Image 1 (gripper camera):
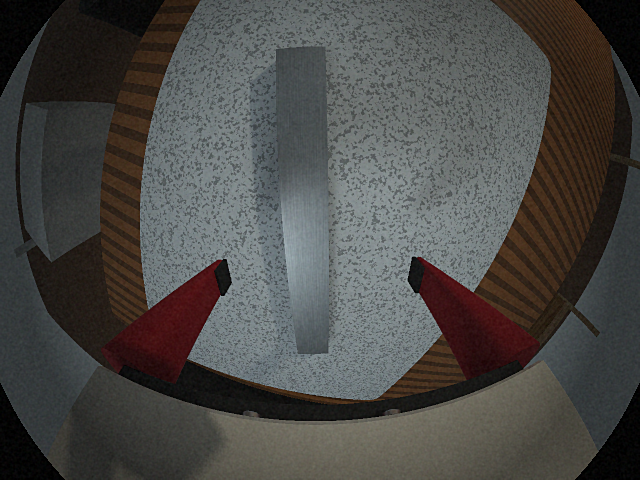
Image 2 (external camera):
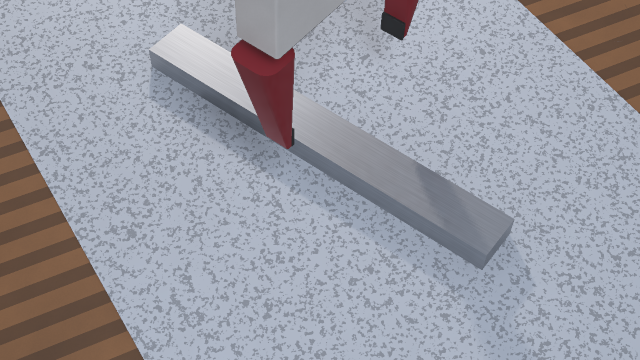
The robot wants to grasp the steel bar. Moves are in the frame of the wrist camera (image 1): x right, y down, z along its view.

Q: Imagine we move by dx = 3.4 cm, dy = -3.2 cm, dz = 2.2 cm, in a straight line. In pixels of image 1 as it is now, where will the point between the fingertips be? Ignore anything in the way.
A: (370, 219)

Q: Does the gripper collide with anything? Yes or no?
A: No

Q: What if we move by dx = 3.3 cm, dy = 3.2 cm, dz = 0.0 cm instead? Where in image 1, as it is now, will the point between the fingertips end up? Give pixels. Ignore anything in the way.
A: (373, 322)

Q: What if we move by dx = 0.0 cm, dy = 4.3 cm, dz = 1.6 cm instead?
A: (319, 329)

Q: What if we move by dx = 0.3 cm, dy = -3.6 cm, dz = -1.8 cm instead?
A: (325, 204)

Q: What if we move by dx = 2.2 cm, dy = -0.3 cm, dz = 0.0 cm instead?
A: (358, 266)

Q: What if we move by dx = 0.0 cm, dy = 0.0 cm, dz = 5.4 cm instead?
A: (319, 262)

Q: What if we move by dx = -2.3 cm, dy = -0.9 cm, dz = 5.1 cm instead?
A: (291, 251)

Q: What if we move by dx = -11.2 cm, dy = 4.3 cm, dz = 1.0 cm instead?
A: (173, 319)

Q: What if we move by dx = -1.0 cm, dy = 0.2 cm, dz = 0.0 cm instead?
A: (302, 274)
